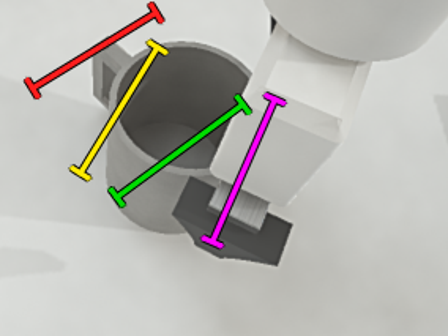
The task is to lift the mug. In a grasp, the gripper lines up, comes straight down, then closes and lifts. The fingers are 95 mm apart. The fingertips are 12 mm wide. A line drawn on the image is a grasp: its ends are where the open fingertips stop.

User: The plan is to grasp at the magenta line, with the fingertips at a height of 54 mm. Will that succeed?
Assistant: No.
